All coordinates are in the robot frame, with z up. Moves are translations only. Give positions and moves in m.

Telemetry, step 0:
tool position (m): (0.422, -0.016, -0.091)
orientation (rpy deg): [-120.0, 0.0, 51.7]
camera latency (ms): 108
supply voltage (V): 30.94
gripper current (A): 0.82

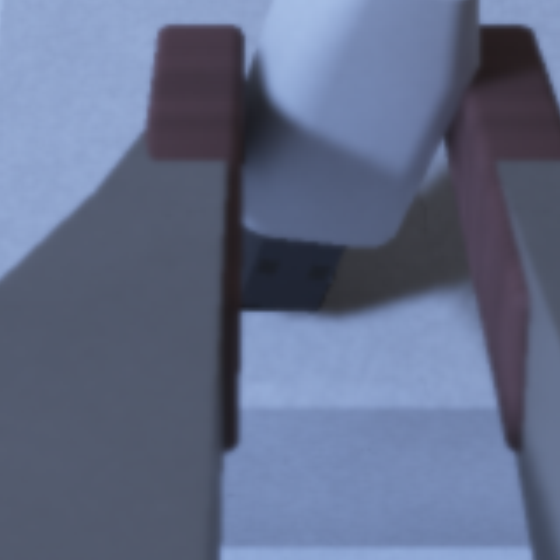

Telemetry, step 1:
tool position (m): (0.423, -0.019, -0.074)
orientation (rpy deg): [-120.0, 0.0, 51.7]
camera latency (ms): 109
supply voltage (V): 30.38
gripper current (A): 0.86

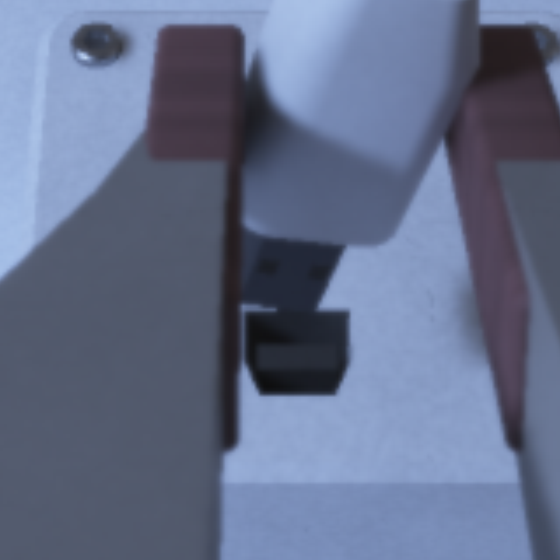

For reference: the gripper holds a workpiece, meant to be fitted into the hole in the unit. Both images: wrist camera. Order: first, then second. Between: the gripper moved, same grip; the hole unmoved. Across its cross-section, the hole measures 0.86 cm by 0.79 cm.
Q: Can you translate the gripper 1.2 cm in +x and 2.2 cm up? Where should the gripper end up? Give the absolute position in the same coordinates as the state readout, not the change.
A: (0.435, -0.019, -0.052)
